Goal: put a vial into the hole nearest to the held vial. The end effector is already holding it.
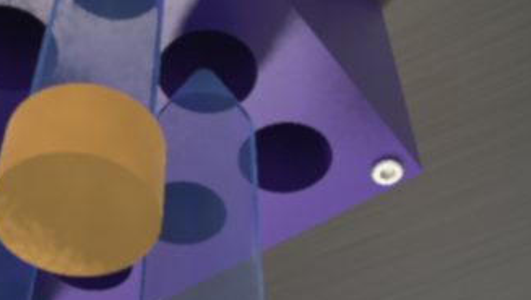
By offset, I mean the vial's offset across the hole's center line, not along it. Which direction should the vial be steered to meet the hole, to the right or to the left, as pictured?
It should be steered to the right.
